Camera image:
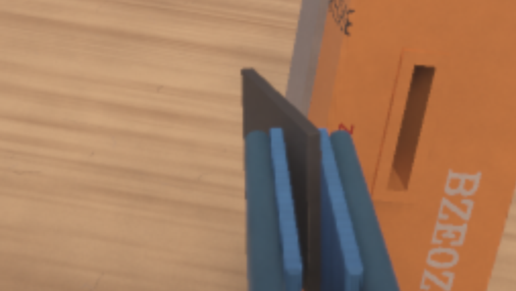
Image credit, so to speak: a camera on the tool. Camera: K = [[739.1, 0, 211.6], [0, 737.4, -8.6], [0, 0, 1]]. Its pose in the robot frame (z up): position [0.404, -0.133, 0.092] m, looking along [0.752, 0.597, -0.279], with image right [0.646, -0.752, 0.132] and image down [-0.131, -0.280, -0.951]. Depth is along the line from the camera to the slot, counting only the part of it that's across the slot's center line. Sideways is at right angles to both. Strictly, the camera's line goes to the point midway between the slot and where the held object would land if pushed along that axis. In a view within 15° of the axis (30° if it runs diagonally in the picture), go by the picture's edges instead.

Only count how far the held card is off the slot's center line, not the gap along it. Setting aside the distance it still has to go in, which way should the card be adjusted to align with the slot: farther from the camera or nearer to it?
Farther
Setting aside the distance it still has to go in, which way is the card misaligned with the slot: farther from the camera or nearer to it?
Nearer
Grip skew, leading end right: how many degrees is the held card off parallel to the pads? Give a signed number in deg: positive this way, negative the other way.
-15
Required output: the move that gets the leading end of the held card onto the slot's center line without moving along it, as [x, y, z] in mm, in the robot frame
[21.1, -22.4, 1.2]
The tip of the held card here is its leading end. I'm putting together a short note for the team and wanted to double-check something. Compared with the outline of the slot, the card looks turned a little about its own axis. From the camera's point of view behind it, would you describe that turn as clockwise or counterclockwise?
Counterclockwise
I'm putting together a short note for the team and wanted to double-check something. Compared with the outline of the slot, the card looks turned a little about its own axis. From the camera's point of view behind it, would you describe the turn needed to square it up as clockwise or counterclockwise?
Clockwise
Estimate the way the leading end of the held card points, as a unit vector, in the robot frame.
[0.59, 0.79, -0.14]
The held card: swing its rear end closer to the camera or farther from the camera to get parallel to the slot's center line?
Farther
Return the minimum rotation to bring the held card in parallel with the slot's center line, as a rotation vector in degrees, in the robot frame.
[5, -6, -10]
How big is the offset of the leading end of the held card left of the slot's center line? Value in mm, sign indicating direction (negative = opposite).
27
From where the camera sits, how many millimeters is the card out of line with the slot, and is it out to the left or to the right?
27 mm, to the left
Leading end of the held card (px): [248, 133]
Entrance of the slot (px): [410, 129]
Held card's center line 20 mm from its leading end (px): [286, 181]
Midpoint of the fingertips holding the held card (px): [297, 186]
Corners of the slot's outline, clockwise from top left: [414, 64], [436, 66], [406, 192], [386, 190]
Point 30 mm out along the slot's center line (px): [472, 225]
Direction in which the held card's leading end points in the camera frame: [-0.23, -0.17, 0.96]
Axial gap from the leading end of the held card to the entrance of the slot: 6 mm
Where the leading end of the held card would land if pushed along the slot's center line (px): [245, 119]
